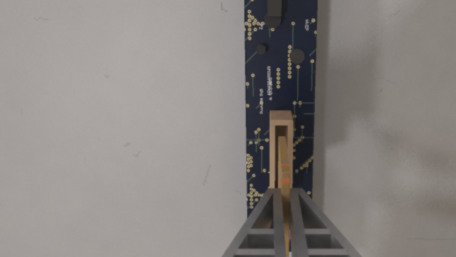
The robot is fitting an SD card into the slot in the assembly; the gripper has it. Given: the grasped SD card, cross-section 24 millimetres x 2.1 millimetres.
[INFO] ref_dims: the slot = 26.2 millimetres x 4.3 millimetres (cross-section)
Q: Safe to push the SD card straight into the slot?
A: Yes. It's lined up and straight, so slide it straight in.
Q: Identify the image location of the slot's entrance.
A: (281, 162)
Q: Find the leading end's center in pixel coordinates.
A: (281, 172)
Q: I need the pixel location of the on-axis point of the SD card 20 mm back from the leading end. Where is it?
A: (283, 197)
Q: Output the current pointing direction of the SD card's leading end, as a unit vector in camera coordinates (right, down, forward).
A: [-0.01, -0.29, 0.96]
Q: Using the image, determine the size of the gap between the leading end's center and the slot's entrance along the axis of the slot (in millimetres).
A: 9 mm
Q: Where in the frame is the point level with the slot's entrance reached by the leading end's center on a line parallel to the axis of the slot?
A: (280, 162)
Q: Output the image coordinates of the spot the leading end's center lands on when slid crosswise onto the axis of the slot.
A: (281, 172)
